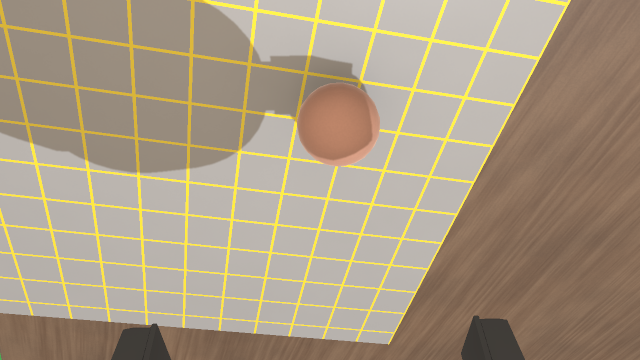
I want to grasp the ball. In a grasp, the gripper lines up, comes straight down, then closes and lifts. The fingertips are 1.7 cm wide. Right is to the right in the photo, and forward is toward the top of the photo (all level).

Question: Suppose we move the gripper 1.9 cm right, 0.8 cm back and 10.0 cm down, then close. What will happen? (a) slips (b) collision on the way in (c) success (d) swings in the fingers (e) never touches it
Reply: c

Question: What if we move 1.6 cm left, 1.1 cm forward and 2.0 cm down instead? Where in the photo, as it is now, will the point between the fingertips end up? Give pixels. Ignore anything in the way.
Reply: [254, 245]

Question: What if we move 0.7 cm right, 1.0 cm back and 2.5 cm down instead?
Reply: [338, 280]
